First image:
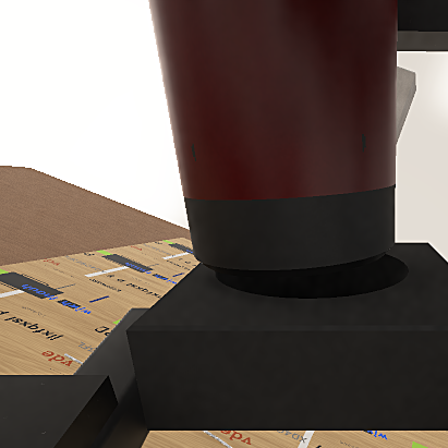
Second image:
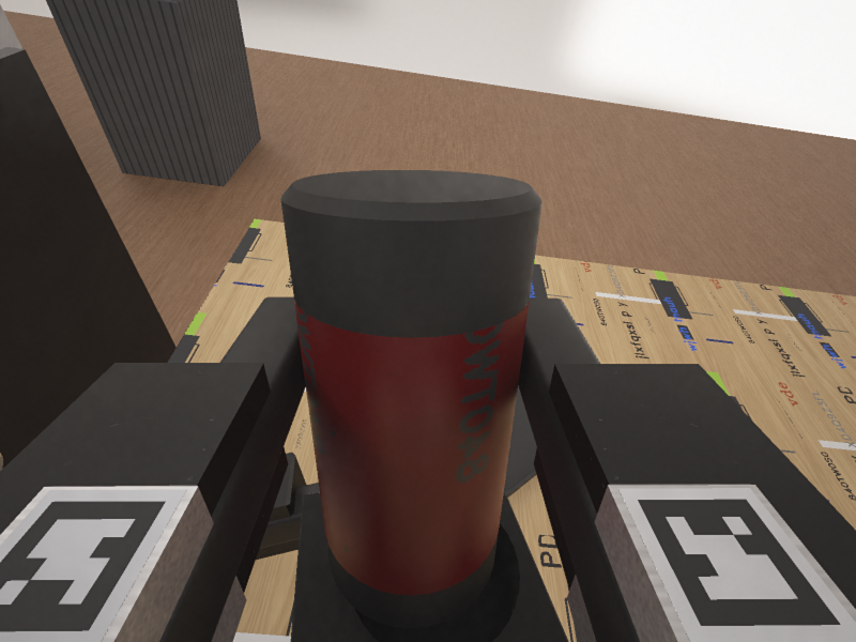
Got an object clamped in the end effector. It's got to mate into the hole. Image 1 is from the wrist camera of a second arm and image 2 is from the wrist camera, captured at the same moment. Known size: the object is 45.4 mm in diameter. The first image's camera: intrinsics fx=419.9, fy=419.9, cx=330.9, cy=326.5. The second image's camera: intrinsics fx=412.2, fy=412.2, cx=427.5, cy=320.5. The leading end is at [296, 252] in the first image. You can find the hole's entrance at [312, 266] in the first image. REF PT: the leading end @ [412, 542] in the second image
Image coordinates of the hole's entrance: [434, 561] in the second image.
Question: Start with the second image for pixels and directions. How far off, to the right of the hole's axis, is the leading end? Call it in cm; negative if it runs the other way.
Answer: -0.60
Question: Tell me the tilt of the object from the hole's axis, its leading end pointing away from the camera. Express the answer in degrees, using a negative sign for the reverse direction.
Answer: -3
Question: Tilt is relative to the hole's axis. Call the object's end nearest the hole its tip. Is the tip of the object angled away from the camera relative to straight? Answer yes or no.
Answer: no
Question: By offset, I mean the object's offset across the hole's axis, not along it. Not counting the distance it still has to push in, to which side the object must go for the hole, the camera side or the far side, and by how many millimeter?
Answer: To the camera side, 2.3 mm.
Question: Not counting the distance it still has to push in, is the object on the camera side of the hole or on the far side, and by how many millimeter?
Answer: On the far side, 2.3 mm.
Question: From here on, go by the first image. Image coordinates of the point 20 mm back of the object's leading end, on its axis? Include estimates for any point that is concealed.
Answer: [288, 160]
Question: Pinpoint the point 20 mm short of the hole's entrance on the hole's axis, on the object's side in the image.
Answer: [311, 182]
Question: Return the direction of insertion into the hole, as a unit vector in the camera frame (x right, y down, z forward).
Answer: [0.00, 0.92, 0.40]
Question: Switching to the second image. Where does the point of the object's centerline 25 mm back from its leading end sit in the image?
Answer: [412, 477]
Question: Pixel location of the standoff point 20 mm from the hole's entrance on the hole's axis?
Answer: [435, 515]
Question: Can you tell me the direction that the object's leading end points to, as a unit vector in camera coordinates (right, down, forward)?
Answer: [-0.02, 0.90, 0.43]
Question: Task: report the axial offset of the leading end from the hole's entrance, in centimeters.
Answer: 0.48 cm
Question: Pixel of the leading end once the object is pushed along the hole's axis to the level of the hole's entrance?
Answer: [412, 553]
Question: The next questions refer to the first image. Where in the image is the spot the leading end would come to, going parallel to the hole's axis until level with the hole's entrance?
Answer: [297, 272]
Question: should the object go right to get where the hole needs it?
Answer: yes
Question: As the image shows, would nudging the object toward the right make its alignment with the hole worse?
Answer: No
